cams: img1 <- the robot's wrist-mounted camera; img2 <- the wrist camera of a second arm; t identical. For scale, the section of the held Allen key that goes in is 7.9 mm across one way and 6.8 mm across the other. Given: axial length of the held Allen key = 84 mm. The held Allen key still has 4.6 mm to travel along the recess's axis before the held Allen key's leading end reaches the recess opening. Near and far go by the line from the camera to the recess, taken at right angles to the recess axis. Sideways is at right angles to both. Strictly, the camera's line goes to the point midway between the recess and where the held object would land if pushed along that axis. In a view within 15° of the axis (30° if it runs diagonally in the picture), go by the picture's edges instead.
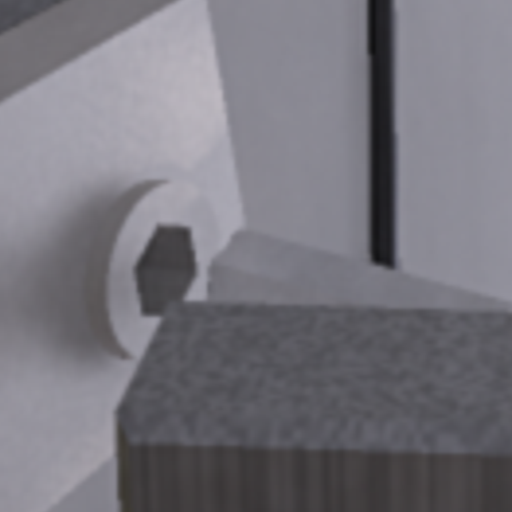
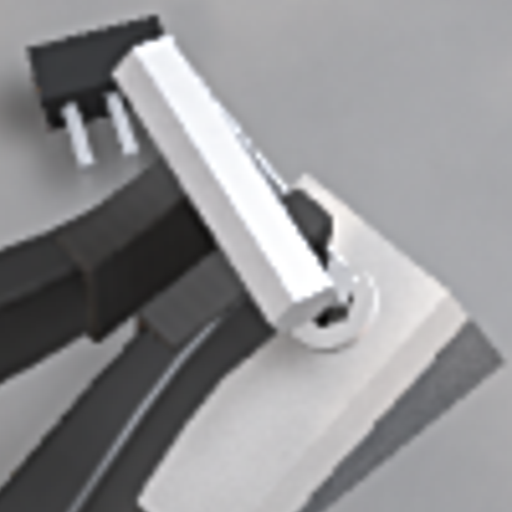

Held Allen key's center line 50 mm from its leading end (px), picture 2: (241, 180)
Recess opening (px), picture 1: (166, 270)
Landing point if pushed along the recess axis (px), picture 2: (341, 296)

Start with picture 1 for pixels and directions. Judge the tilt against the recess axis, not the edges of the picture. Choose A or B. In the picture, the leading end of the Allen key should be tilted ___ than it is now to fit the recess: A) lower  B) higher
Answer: A

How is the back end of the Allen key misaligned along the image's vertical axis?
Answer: Tilted down
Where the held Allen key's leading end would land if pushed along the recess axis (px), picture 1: (184, 269)
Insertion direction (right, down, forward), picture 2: [0.31, 0.40, 0.86]
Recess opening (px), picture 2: (328, 302)
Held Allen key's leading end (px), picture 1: (229, 274)
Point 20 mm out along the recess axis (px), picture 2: (280, 253)
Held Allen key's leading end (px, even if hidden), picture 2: (331, 285)
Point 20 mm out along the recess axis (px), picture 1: (372, 293)

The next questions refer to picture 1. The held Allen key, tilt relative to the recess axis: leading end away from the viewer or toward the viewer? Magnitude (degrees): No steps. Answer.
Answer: Toward, 5 degrees

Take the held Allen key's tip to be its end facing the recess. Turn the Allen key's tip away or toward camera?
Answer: away

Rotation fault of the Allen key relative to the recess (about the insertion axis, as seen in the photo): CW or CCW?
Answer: CW

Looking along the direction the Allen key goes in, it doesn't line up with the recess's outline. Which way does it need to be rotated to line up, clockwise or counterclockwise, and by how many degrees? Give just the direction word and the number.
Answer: counterclockwise 14

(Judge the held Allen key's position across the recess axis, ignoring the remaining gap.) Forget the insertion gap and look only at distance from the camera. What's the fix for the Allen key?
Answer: Move it toward the camera.

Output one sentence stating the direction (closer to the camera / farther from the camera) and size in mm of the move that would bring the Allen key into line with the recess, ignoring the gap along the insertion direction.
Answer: Move it 2 mm closer to the camera.

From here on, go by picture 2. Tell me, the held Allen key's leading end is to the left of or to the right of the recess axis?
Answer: Right

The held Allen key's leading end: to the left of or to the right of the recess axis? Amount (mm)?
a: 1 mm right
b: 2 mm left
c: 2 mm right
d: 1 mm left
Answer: c

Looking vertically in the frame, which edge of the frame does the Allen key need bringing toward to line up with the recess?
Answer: The bottom edge
